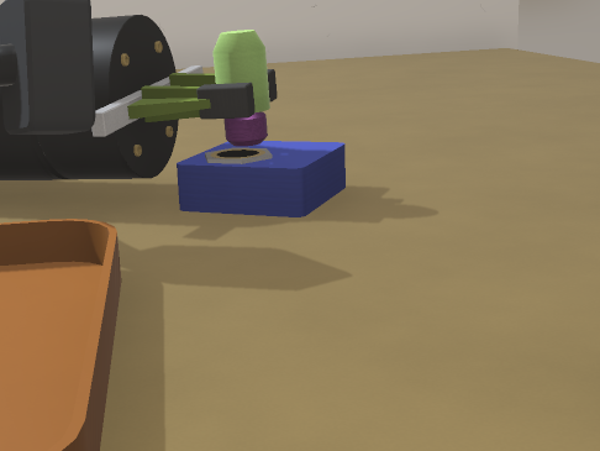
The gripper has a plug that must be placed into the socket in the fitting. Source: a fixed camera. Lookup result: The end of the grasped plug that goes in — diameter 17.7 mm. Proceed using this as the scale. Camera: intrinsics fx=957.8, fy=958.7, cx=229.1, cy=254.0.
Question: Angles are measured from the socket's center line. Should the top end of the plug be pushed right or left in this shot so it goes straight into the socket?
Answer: Right.

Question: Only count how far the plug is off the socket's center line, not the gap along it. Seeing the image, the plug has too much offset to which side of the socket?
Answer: The right

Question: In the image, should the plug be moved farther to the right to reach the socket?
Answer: No
